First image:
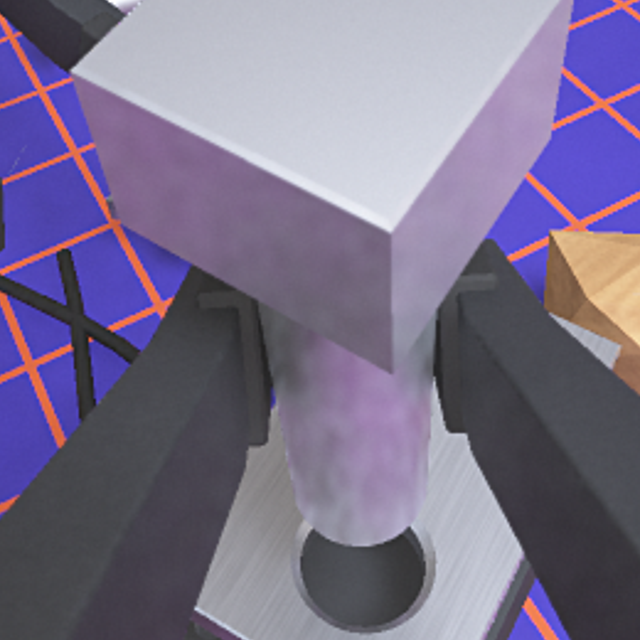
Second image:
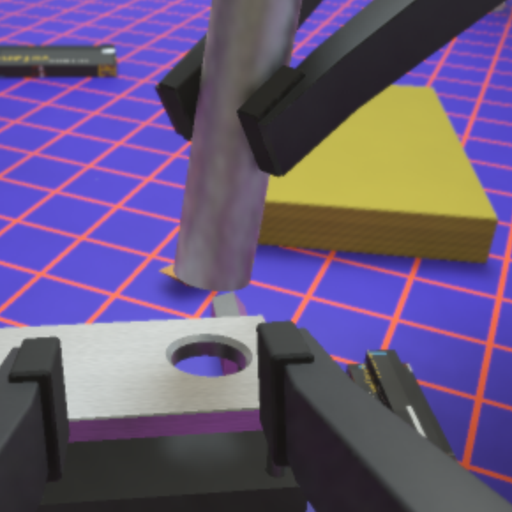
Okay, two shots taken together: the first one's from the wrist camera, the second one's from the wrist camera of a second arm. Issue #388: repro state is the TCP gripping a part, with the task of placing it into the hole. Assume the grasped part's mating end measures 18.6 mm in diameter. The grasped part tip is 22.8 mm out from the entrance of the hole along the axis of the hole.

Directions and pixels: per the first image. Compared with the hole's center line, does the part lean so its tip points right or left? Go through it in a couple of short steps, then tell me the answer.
Tip at x=359, y=478
50 mm back along its center line: x=346, y=287
If it were straight, that would be at x=380, y=252
The difference has a component of 29.3 px left
At about 9.65 px/mm, that's 29.3 / 9.65 = 3.0 mm
Its back end leans asin(3.0 / 50) = 3° that way, so its tip points right
Answer: Right

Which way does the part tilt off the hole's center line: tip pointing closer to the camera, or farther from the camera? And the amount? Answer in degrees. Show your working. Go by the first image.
If it were straight, the part would be seen about 27° from end-on
It's seen about 22° from end-on
Its back end leans 27 - 22 = 5° closer to the camera, so its tip points farther from the camera
Answer: 5° farther

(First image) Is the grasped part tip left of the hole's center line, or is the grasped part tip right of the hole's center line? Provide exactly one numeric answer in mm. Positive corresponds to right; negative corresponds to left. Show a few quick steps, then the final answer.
Tip at x=359, y=478, hole at x=363, y=559
Gap along the axis ≈ 22.8 mm
Pushed straight in, it lands at x=353, y=550
Its miss has a component of 11.0 px left
Scale that way ≈ 6.64 px/mm
Offset = 11.0 / 6.64 = 1.7 mm
Answer: -1.7
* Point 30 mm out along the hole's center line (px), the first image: x=373, y=462
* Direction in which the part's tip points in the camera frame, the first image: [0.05, 0.62, 0.78]
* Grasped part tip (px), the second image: x=211, y=274
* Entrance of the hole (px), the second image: x=208, y=354
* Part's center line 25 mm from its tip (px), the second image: x=228, y=174
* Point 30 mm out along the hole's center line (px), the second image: x=213, y=243
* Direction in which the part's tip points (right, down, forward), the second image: [-0.11, 0.91, 0.39]
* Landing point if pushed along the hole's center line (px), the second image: x=208, y=358

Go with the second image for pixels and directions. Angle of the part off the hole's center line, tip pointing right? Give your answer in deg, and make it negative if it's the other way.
-7

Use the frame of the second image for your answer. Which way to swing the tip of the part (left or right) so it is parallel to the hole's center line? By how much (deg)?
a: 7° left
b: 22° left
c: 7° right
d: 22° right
c
